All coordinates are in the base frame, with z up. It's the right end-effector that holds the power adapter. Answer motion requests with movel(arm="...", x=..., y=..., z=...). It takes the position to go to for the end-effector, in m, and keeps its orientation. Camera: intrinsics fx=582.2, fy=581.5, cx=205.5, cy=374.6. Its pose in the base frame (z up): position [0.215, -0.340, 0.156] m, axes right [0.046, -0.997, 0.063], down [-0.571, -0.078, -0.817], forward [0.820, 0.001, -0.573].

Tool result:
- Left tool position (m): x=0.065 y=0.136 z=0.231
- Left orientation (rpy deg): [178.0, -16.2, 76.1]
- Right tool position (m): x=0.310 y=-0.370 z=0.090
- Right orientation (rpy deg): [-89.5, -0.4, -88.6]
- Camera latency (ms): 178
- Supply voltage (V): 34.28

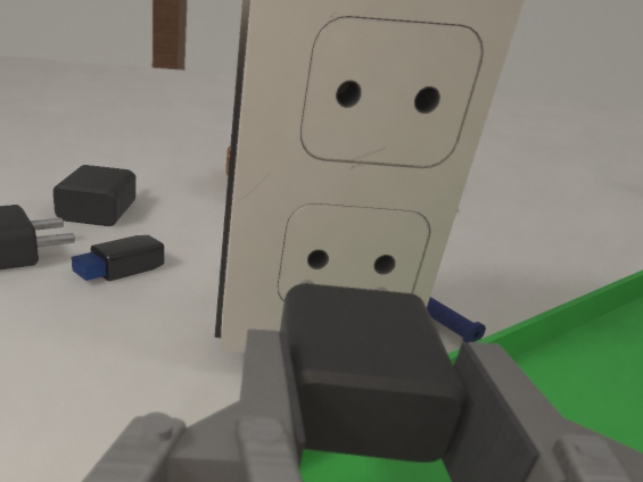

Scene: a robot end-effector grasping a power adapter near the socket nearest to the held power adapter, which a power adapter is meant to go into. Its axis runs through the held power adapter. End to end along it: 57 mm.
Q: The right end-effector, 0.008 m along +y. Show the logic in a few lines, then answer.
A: Now at x=0.310 y=-0.370 z=0.090
Move by x=0.000 y=0.008 z=0.000
x: 0.310 + 0.000 = 0.310
y: -0.370 + 0.008 = -0.362
z: 0.090 + 0.000 = 0.090
=> movel(arm="right", x=0.310, y=-0.362, z=0.090)
